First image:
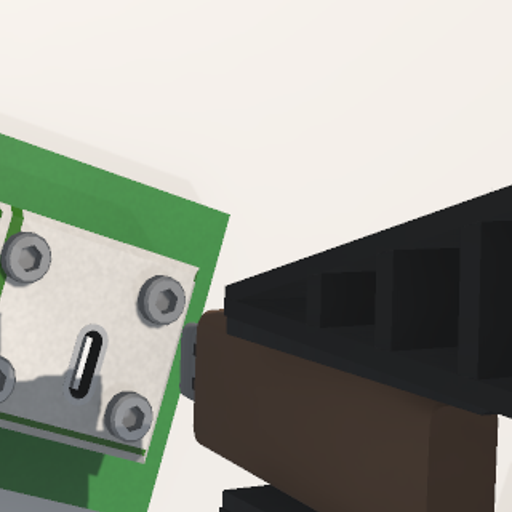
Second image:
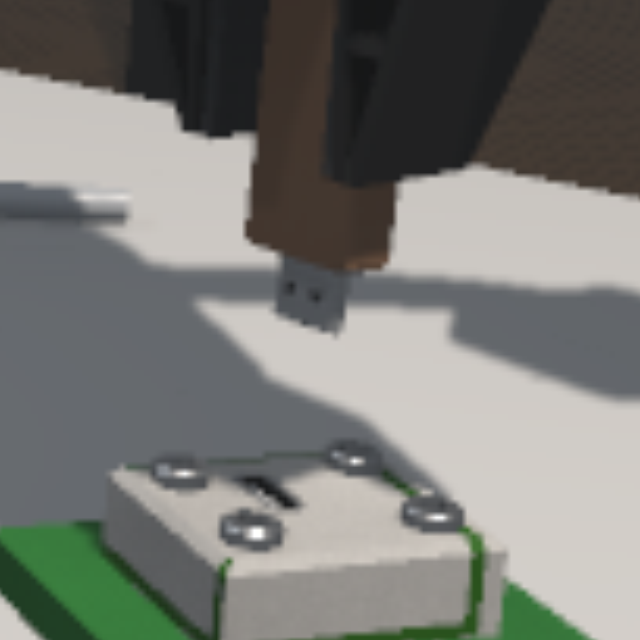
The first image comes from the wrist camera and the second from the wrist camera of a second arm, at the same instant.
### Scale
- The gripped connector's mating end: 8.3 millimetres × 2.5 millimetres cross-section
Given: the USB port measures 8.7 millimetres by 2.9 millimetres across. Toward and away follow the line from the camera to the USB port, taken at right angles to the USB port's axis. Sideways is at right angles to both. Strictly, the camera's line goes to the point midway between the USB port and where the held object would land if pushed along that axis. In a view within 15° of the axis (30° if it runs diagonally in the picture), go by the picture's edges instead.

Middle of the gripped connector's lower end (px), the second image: [307, 323]
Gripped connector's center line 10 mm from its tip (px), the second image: [318, 224]
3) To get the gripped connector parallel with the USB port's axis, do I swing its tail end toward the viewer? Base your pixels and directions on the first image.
No
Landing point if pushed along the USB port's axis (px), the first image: [98, 325]
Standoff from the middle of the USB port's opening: 20 mm
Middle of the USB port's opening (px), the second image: [268, 492]
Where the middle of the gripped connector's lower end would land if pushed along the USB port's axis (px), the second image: [290, 511]
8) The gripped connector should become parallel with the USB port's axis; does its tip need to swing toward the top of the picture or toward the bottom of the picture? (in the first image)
Down
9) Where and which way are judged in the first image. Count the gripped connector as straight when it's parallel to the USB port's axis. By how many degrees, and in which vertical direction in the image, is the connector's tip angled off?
2.4° up
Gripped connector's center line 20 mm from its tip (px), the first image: [303, 410]
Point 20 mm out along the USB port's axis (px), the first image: [177, 404]
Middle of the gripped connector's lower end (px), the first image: [189, 359]
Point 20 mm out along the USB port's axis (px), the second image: [285, 303]
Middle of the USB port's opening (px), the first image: [85, 364]
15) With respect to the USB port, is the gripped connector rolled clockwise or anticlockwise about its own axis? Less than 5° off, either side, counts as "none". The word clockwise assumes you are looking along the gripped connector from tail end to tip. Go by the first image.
Anticlockwise
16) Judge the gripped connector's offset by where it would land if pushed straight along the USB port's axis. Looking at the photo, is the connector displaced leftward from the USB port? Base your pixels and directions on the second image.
No
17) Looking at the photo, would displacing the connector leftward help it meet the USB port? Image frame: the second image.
Yes
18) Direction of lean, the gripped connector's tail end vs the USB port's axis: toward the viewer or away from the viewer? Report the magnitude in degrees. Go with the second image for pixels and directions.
3.2° away
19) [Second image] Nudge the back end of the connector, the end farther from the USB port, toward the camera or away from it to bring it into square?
Toward the camera
